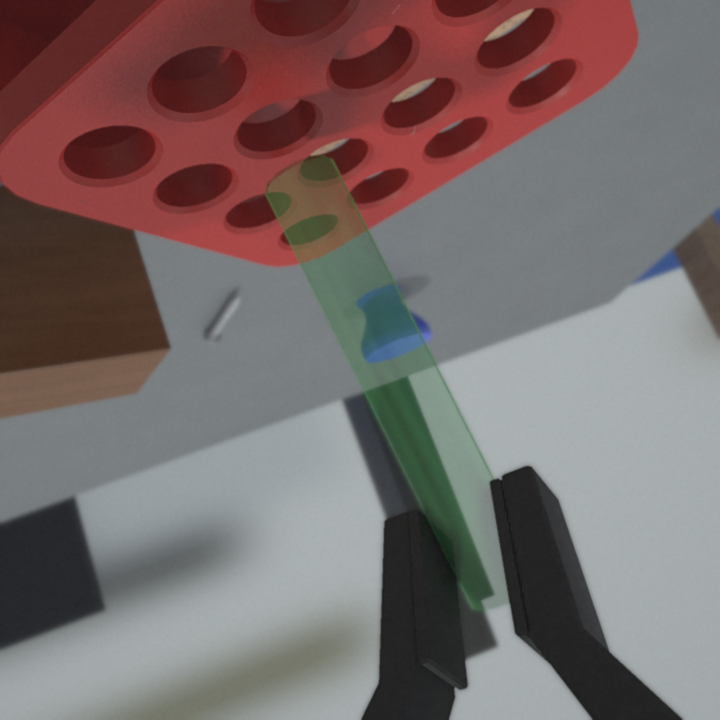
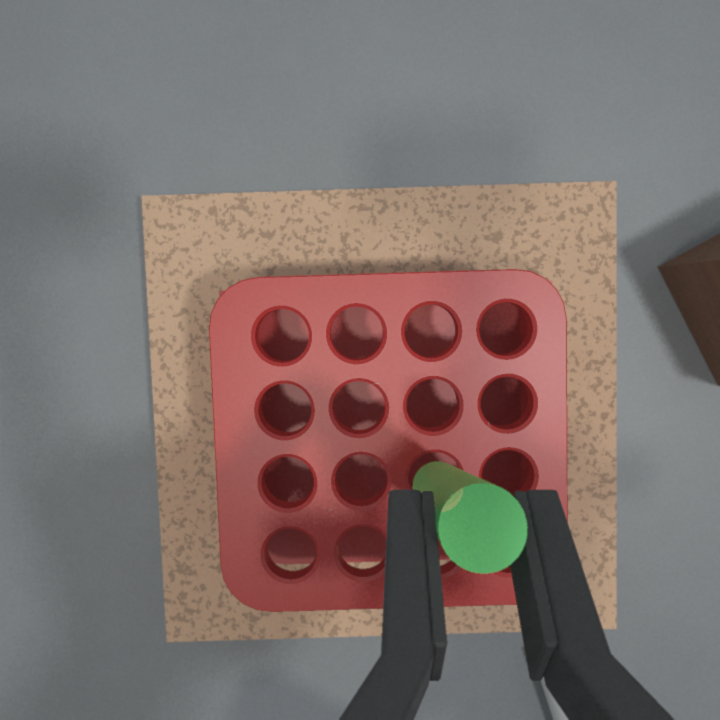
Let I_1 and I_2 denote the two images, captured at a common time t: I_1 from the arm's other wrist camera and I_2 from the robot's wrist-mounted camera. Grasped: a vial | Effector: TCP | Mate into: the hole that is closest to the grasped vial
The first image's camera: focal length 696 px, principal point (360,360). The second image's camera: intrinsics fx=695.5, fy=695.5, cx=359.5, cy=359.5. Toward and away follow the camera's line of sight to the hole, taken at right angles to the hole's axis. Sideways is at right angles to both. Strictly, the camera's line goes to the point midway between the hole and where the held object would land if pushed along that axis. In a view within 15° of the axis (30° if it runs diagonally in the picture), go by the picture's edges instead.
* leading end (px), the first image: (297,174)
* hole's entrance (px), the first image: (278,131)
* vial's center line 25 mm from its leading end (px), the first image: (356,292)
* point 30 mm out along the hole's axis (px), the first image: (332,269)
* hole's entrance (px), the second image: (434,479)
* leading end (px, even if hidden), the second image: (437,486)
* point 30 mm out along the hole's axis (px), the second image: (447,509)
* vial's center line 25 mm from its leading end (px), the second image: (446,494)
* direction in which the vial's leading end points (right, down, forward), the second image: [0.03, 0.10, 0.99]
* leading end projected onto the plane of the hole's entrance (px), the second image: (434,477)
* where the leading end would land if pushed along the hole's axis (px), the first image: (280,130)
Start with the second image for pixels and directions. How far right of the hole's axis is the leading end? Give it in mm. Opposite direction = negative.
-0.1
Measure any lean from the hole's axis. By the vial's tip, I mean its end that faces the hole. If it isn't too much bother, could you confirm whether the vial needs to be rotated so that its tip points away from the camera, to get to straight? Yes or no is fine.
No
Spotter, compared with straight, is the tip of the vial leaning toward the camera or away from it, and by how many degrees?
Away from the camera, 10.5°
